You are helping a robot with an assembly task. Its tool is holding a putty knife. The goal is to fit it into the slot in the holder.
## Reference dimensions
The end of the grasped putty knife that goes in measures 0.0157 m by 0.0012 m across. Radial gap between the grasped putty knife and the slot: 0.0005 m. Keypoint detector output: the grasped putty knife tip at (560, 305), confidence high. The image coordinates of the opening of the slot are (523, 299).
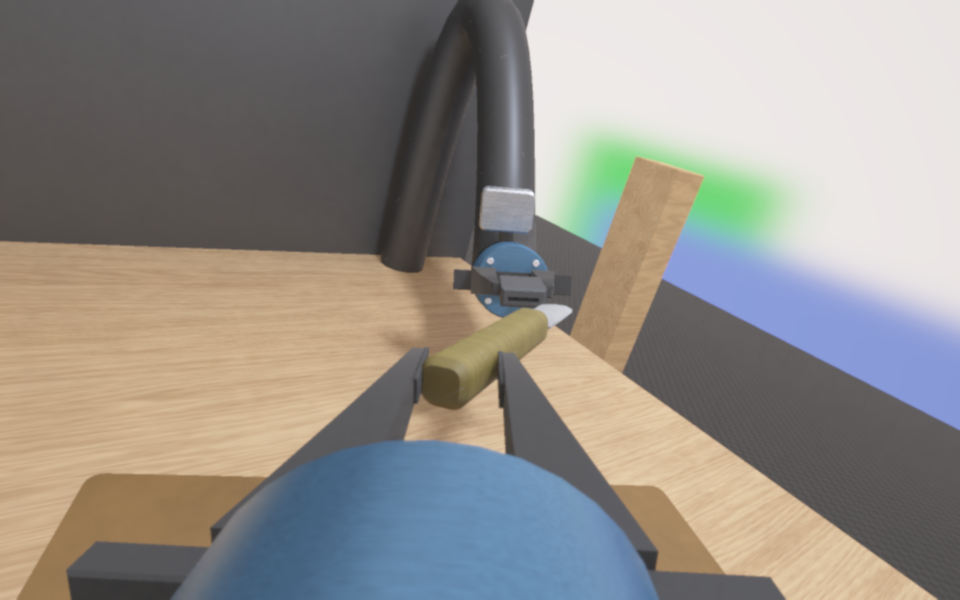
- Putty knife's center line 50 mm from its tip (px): (531, 324)
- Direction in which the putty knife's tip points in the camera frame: [0.38, -0.15, 0.91]

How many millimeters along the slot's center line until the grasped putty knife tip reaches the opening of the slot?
Can't tell exactly from nearly end-on: roughly 0 to 18 mm. A look from the side would help.
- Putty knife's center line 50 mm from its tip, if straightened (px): (577, 332)
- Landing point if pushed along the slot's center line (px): (557, 300)

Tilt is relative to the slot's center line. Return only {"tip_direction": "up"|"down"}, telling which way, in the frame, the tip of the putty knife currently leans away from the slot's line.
{"tip_direction": "down"}

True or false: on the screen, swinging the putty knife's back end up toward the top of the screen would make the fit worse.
True

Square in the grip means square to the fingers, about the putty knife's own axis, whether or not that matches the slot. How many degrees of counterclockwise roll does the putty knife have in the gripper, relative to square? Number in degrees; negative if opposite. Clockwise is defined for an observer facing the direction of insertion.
-2.0

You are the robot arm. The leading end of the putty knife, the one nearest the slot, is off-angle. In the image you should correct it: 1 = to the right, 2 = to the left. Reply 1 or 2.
2

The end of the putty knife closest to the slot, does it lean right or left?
It leans right.
